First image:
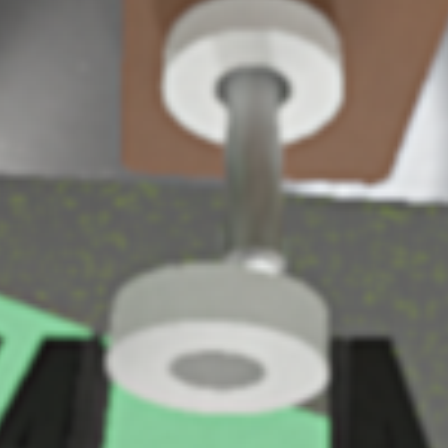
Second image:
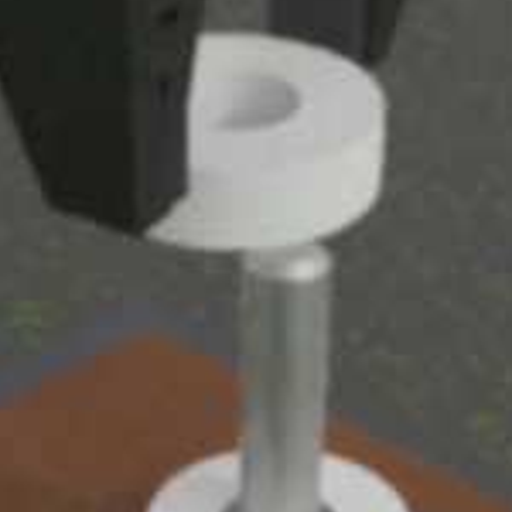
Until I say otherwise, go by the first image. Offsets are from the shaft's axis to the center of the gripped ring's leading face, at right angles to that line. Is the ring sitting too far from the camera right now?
No
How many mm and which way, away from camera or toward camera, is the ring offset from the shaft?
3.0 mm toward the camera.
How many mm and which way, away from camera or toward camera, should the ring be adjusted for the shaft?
3.0 mm away from the camera.
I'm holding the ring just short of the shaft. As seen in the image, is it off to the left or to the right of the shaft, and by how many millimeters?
To the left, 3.4 mm
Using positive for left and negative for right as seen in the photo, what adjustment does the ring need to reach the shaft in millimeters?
-3.4 mm
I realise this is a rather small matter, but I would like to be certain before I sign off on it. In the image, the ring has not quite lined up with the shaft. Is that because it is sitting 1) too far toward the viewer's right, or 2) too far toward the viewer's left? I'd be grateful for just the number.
2
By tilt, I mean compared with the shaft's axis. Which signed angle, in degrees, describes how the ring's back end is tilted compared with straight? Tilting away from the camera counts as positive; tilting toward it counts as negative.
+2°
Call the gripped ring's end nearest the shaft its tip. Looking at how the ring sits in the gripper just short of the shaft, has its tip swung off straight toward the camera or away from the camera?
Its tip has swung 2° toward the camera.
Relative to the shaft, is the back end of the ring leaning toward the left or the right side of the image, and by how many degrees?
Toward the left side, 2 degrees
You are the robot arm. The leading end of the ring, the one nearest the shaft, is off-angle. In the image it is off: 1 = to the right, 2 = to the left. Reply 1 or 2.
1
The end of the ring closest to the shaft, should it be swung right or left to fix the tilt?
It should be swung left.
